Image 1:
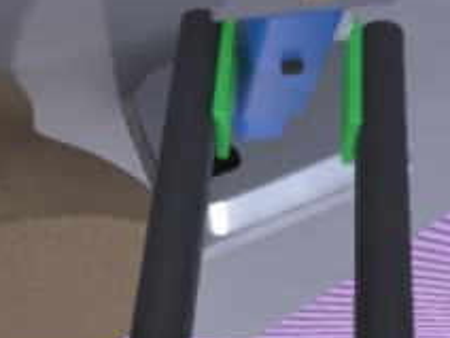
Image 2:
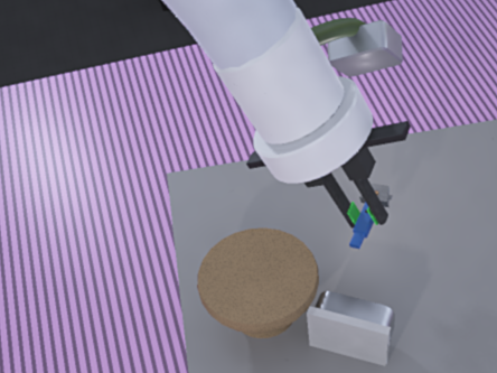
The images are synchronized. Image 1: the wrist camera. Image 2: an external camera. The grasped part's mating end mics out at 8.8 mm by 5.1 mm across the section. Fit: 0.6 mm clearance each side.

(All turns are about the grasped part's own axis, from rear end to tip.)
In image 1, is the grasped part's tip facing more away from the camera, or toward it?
away
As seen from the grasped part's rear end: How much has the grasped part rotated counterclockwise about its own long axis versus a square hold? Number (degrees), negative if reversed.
15.6
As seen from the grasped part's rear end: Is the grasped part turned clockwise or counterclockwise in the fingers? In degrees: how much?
counterclockwise, 15.6 degrees
